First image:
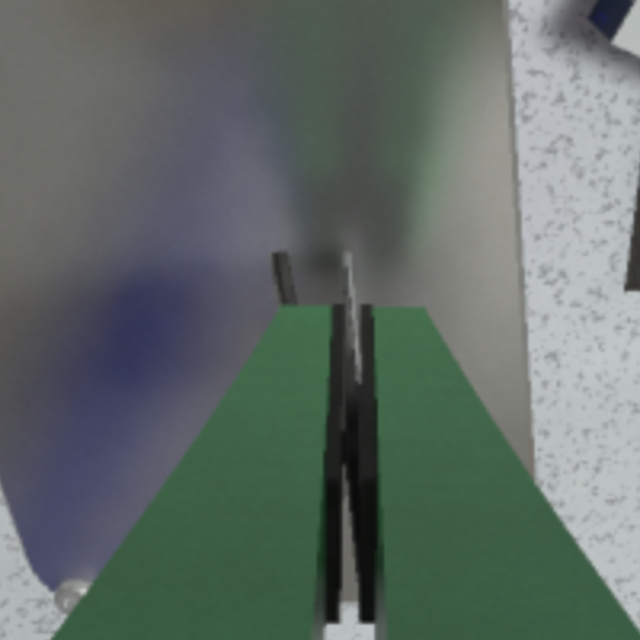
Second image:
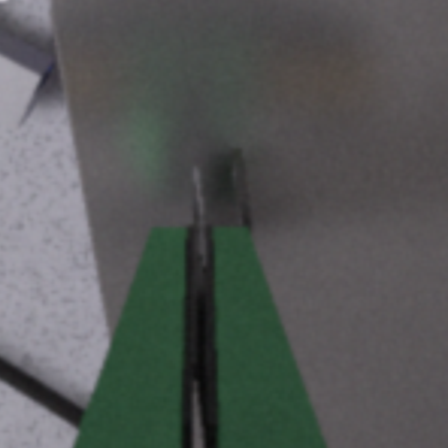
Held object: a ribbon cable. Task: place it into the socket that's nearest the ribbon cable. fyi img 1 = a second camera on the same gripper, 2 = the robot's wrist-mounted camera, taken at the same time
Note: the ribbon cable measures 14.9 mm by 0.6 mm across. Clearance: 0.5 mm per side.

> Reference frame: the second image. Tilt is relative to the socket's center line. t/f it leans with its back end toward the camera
false
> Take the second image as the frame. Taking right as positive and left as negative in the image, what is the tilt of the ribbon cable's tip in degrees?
2°
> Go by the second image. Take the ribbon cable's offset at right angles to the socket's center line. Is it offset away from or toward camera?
Away
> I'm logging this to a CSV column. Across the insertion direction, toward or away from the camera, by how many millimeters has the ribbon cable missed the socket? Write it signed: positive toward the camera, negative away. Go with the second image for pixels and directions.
-0.7
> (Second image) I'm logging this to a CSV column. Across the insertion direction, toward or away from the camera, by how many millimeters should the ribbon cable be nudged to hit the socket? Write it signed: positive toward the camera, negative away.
0.7
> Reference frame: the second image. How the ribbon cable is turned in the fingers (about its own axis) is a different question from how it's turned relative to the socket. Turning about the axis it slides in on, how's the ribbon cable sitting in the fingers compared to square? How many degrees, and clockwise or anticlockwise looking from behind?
5 degrees anticlockwise
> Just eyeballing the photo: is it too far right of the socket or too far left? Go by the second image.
It's too far left.
